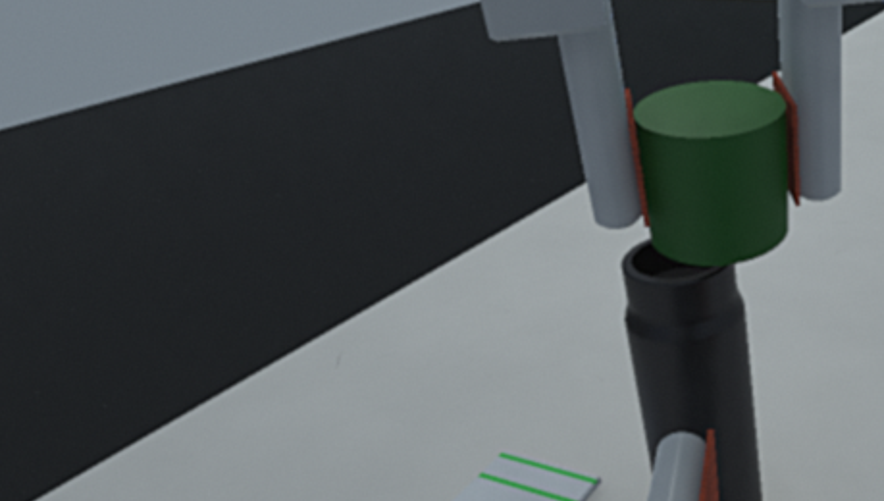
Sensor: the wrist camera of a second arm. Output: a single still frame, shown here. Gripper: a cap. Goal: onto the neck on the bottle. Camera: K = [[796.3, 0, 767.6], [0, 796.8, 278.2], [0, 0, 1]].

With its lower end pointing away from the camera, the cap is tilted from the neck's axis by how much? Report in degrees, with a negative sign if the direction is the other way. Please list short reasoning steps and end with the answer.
If it were straight, the cap would be seen about 64° from end-on
It's seen about 60° from end-on
Its tail end leans 64 - 60 = 4° closer to the camera, so its lower end points farther from the camera
Answer: 4
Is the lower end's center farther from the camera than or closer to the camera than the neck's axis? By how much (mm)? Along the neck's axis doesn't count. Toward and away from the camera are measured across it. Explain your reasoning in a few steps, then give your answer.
Lower end at [719, 229], neck at [677, 255]
Gap along the axis ≈ 5.0 mm
Pushed straight on, it lands at [721, 248]
Its miss has a component of 2.5 px farther from the camera
Scale that way ≈ 1.9 px/mm
Offset = 2.5 / 1.9 = 1.3 mm
Answer: 1.3 mm farther
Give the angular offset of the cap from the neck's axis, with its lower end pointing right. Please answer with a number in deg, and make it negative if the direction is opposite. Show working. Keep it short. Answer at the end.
Lower end at [719, 229]
30 mm back along its center line: [710, 109]
If it were straight, that would be at [707, 106]
The difference has a component of 2.4 px right
At about 4.57 px/mm, that's 2.4 / 4.57 = 0.5 mm
Its tail end leans asin(0.5 / 30) = 1° that way, so its lower end points left
Answer: -1
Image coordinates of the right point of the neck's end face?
[731, 249]
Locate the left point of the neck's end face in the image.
[622, 261]
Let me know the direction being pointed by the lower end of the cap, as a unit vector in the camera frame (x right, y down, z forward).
[0.04, 0.84, 0.55]
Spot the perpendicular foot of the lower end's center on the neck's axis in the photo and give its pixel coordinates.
[675, 236]
